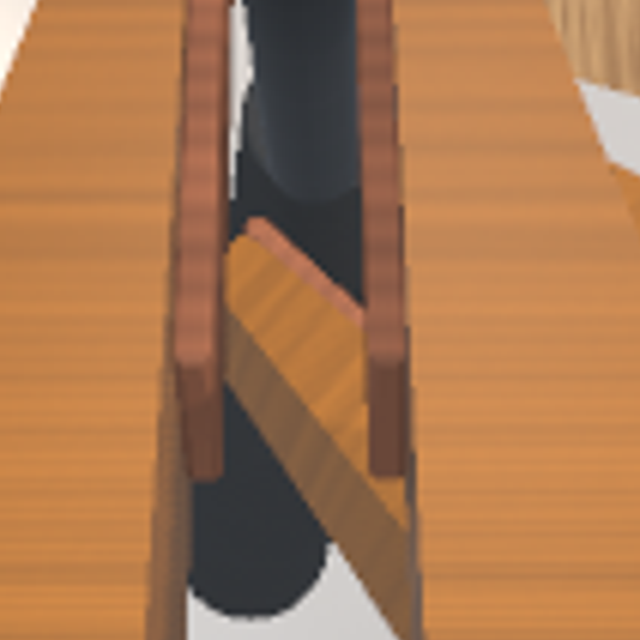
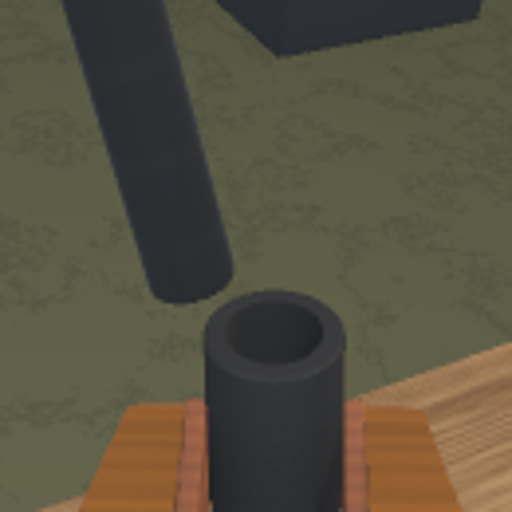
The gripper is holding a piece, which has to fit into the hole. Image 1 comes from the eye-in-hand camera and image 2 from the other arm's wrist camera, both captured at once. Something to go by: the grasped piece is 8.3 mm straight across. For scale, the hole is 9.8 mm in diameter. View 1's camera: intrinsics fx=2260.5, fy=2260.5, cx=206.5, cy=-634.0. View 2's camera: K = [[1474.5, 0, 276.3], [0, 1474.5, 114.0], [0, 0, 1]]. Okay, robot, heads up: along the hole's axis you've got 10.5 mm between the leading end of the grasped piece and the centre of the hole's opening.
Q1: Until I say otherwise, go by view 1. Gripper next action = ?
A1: Tilt the piece's tail end 4.7° right and 9.8° away from the camera, pivoting on its tip. Shift the piece 9 mm away from the camera. Then guide it straight in.
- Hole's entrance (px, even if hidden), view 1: (319, 116)
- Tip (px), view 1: (314, 153)
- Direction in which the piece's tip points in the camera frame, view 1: [0.07, 0.59, 0.80]
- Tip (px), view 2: (191, 275)
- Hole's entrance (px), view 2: (274, 331)
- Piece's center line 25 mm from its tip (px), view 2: (126, 47)
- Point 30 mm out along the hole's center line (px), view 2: (272, 71)
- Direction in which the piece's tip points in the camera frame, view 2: [0.19, 0.83, 0.52]
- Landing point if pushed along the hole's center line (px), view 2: (195, 361)
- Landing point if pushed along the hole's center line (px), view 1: (305, 207)
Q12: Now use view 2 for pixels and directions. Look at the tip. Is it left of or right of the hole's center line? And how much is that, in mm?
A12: Left, 8 mm
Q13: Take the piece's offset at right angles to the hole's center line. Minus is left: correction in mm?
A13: 8 mm
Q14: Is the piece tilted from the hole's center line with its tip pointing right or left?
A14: Right
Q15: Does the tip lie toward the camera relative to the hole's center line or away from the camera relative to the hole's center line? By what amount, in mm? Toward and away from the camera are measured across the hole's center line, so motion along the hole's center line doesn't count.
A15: Toward, 4 mm
